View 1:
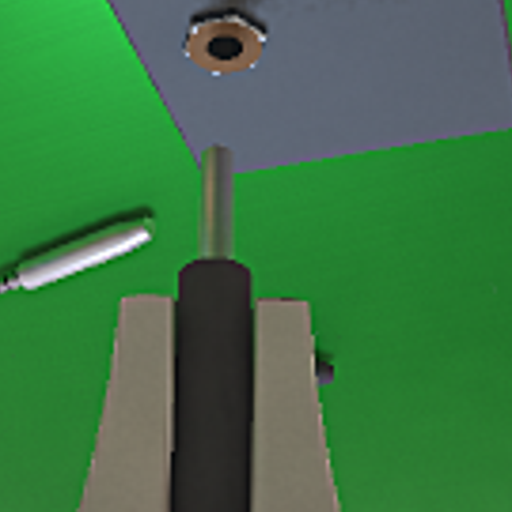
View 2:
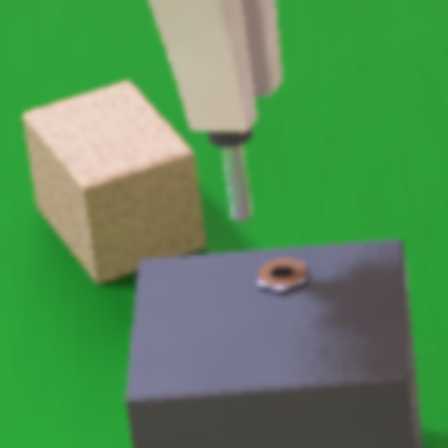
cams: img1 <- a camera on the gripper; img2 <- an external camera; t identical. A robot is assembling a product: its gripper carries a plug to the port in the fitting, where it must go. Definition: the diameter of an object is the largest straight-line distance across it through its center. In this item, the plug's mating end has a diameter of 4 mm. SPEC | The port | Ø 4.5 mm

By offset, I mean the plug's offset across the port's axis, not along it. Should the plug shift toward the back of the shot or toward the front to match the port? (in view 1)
Toward the front
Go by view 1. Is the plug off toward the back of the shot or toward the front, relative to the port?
Toward the back
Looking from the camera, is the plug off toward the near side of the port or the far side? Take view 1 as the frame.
Far side
